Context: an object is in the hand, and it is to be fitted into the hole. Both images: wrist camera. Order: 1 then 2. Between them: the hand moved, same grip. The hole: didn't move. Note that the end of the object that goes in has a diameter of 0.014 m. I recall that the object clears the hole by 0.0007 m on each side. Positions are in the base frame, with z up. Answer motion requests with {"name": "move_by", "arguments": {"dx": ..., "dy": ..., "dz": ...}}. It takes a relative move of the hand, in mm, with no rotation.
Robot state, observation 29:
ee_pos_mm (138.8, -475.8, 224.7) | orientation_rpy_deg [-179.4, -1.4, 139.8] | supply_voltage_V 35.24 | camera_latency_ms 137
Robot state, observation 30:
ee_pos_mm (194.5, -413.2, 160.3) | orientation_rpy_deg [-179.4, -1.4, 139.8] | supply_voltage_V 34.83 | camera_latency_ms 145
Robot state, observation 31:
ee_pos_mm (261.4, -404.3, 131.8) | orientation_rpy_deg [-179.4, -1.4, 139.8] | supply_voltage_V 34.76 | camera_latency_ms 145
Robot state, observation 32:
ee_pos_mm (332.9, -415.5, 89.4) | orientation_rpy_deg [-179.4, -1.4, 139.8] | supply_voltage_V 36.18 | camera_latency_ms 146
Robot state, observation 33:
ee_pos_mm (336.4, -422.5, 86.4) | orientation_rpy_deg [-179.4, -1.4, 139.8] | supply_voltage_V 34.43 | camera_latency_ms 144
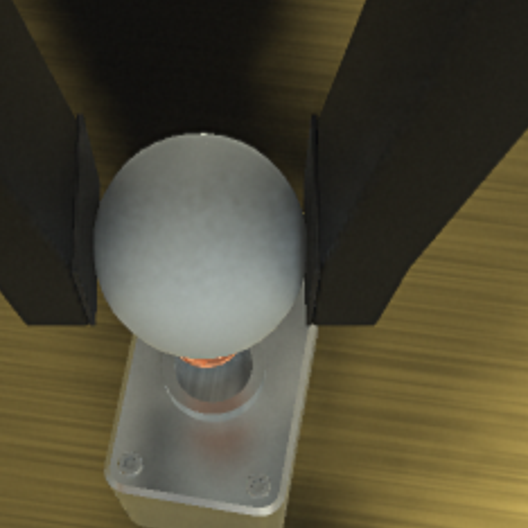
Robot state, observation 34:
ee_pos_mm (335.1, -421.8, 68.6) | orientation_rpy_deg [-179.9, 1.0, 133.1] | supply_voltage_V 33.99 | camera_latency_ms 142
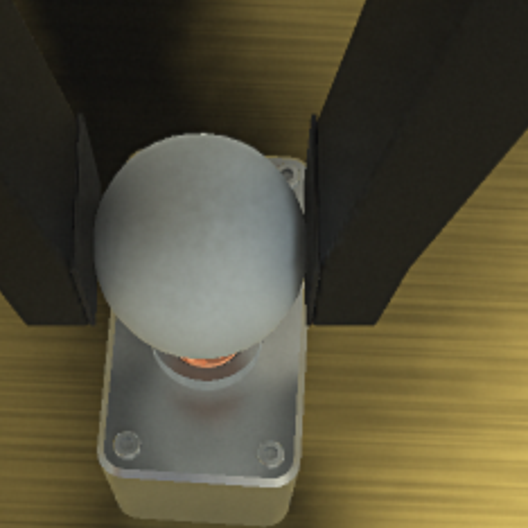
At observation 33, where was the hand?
(336.4, -422.5, 86.4)
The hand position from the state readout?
(335.1, -421.8, 68.6)
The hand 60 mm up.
{"name": "move_by", "arguments": {"dx": 0.0, "dy": 0.0, "dz": 60.0}}
